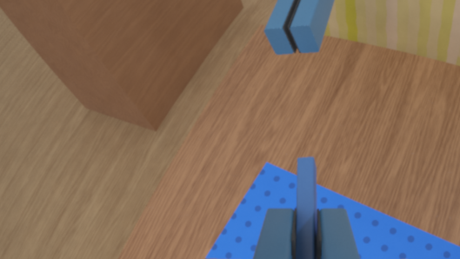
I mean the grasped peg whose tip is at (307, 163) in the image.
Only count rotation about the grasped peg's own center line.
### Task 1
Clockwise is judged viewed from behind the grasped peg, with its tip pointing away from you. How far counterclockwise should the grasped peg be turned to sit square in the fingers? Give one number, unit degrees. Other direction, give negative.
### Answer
-8.7
